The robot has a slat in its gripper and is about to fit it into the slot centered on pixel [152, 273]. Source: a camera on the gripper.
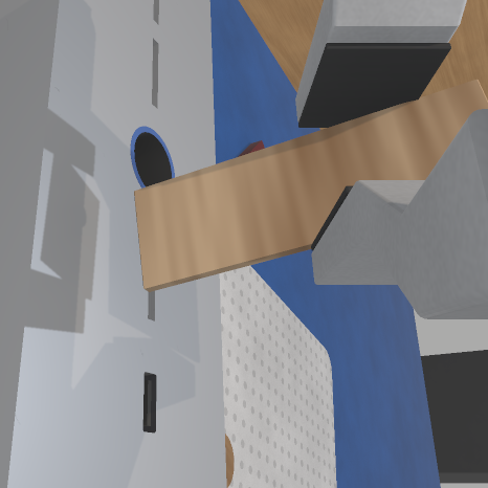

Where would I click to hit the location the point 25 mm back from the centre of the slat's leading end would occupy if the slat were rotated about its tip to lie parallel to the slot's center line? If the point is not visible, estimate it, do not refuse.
(250, 213)
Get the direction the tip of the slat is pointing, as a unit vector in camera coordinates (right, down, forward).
[-0.91, 0.28, 0.30]
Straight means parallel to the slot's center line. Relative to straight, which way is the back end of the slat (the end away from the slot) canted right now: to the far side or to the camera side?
Far side
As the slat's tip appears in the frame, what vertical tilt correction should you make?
Tip tilted up
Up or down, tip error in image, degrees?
Down 3.3°
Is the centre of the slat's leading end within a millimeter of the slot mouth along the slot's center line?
No
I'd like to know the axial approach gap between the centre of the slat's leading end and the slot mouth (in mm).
10.0
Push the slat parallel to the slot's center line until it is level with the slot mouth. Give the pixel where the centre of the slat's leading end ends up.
(102, 249)
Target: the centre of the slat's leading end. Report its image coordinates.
(140, 240)
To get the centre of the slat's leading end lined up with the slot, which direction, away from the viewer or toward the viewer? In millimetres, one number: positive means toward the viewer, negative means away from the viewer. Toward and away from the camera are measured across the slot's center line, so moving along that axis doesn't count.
-17.5
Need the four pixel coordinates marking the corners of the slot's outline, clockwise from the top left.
(149, 227), (155, 231), (154, 321), (147, 318)
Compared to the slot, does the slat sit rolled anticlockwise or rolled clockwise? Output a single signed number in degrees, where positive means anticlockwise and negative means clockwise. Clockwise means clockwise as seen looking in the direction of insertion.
0.0
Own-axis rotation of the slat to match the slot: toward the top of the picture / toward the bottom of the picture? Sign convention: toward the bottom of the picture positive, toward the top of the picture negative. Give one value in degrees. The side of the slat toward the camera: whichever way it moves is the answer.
0.0
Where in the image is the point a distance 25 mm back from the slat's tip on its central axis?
(255, 205)
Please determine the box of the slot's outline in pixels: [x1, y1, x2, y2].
[147, 227, 155, 321]
